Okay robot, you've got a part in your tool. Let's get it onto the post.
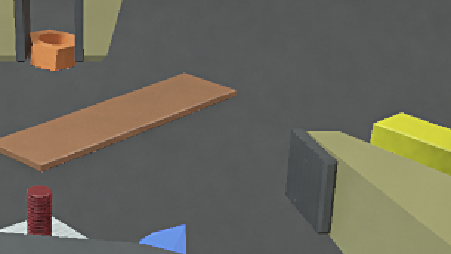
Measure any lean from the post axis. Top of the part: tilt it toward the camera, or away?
Away
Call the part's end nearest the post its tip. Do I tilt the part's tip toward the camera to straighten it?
Yes.
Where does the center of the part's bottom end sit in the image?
(51, 61)
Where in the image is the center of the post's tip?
(39, 190)
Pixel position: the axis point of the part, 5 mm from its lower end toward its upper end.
(53, 39)
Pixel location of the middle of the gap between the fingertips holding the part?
(52, 54)
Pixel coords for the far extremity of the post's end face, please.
(39, 184)
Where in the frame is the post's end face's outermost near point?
(39, 196)
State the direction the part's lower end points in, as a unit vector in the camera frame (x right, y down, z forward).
[-0.07, 0.86, 0.50]
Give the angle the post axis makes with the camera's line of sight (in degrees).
64°
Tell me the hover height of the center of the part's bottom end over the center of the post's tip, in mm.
30.6 mm
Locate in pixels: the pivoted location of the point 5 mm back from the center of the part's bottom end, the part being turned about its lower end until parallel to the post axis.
(51, 38)
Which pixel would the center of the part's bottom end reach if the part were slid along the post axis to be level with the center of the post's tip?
(49, 190)
